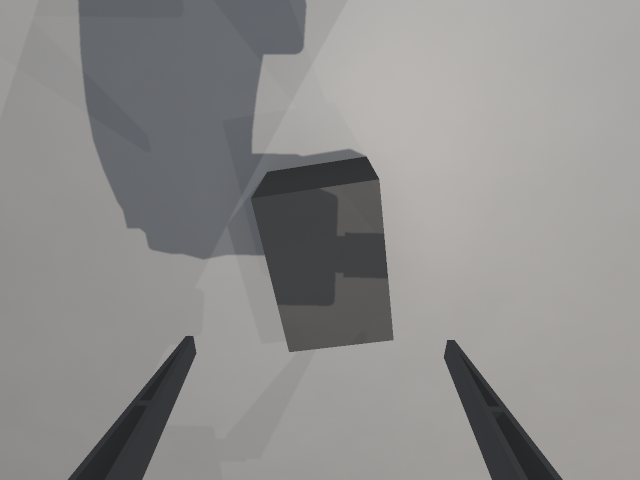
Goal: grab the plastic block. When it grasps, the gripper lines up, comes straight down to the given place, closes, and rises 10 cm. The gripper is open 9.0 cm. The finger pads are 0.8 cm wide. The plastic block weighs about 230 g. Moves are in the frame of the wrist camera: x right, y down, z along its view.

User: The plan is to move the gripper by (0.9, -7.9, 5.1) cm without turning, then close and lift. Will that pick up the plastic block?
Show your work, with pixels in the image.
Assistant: Open fingertips: (247, 158) and (426, 161)
Their height above the table: 2.1 cm
Way in: clear.
The fingers overlap it by 2.9 cm from their tips.
They only catch its edge, so the first finger pushes it aside.
Answer: No

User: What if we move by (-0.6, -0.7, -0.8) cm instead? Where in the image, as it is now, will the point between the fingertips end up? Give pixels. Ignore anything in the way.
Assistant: (301, 332)

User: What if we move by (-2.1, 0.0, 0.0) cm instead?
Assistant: (261, 346)

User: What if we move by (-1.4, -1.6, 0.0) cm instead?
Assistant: (280, 302)
